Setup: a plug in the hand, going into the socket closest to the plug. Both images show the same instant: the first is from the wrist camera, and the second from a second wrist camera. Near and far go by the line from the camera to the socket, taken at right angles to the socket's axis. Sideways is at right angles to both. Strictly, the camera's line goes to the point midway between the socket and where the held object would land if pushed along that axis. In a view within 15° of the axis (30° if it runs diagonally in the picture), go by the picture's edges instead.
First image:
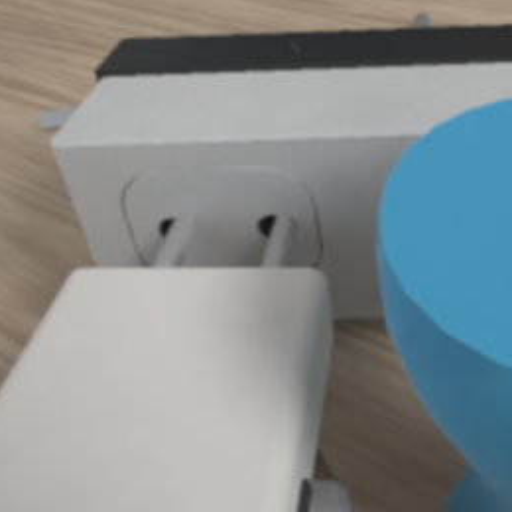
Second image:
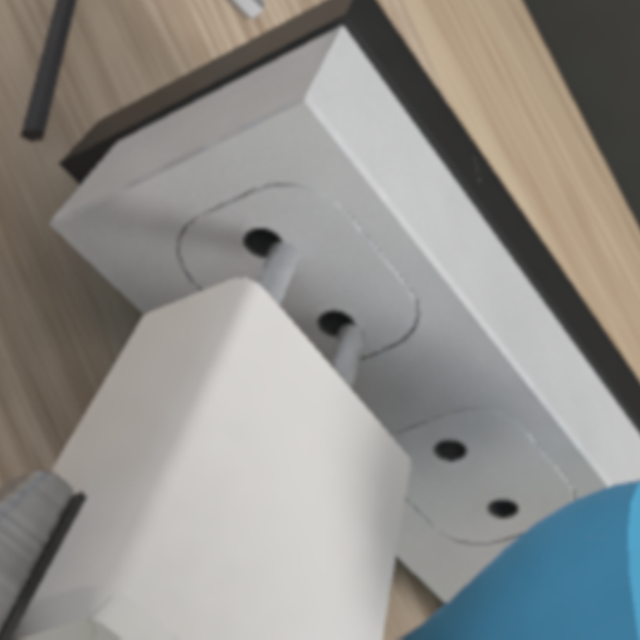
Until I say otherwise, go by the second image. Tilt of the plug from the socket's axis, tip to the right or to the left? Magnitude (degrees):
0°

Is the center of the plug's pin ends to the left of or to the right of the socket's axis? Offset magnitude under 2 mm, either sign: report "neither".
right

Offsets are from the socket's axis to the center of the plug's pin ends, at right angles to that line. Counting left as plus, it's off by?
-3 mm

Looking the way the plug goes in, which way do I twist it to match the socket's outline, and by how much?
Counterclockwise, 2°
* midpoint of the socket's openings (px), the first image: (223, 228)
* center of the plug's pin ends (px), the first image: (236, 221)
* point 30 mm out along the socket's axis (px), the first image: (169, 369)
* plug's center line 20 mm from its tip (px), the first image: (205, 308)
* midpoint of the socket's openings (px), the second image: (300, 284)
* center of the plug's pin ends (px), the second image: (320, 293)
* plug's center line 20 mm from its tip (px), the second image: (284, 397)
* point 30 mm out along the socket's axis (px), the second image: (236, 453)
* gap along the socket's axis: 0 mm
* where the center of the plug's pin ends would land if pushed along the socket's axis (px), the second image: (320, 292)
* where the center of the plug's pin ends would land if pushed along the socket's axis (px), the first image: (236, 221)

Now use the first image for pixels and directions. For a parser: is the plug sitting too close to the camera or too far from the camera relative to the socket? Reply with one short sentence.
It is too close to the camera.

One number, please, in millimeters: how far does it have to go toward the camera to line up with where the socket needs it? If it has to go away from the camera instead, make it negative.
-3 mm

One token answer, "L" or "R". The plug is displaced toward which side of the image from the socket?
R

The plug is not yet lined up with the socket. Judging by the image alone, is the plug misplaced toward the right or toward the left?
Toward the right
